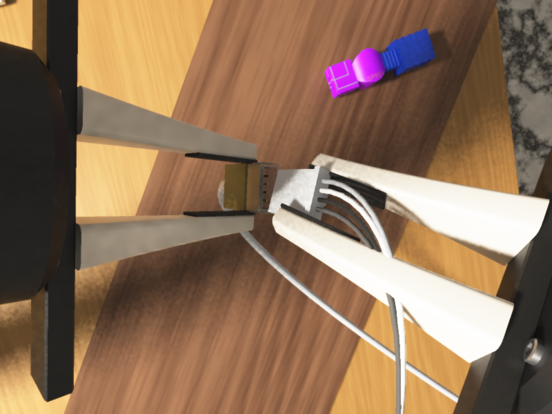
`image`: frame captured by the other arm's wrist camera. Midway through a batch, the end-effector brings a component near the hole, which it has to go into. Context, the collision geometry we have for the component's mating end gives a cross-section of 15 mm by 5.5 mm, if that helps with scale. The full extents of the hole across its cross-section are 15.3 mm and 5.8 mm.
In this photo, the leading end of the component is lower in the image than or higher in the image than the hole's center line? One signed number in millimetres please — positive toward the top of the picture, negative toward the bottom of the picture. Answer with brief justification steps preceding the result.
Leading end at (278, 192), hole at (270, 188)
Gap along the axis ≈ 5.7 mm
Pushed straight in, it lands at (268, 192)
Its miss has a component of 4.0 px toward the bottom of the picture
Scale that way ≈ 2.76 px/mm
Offset = 4.0 / 2.76 = 1.4 mm
=> -1.4
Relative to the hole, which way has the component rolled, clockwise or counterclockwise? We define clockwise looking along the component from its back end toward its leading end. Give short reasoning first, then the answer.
Across its leading end, its midline runs from (273, 213) to (283, 172)
Matched to the hole, that would run from (277, 214) to (279, 171)
So it's rolled about 15° clockwise
=> clockwise
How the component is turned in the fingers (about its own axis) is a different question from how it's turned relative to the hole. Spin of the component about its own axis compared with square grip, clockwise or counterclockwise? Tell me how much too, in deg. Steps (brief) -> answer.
Across its leading end, its midline runs from (273, 213) to (283, 172)
Square in the fingers, that would run from (267, 209) to (288, 177)
So it's rolled about 25° counterclockwise
=> 25° counterclockwise
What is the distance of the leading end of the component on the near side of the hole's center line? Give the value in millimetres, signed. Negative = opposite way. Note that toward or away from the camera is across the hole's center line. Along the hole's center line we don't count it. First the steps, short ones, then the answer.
Leading end at (278, 192), hole at (270, 188)
Gap along the axis ≈ 5.7 mm
Pushed straight in, it lands at (268, 192)
Its miss has a component of 1.3 px to the near side
Scale that way ≈ 2.22 px/mm
Offset = 1.3 / 2.22 = 0.6 mm
=> +0.6
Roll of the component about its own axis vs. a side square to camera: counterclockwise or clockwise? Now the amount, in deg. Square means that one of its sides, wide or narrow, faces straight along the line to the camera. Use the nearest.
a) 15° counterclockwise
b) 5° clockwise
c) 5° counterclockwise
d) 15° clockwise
d
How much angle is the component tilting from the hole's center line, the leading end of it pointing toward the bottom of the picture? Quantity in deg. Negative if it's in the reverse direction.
0
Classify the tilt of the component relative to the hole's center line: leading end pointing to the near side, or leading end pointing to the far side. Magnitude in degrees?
5° to the near side
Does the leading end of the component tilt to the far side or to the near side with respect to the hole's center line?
near side
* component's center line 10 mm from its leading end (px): (299, 193)
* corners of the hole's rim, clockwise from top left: (264, 166), (277, 167), (275, 209), (262, 209)
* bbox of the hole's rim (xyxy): [262, 166, 277, 209]
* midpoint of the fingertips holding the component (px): (297, 191)
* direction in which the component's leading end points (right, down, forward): [-0.68, -0.07, 0.73]
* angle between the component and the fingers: 26°
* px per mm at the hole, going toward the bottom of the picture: 2.8
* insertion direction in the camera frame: [-0.61, -0.07, 0.79]
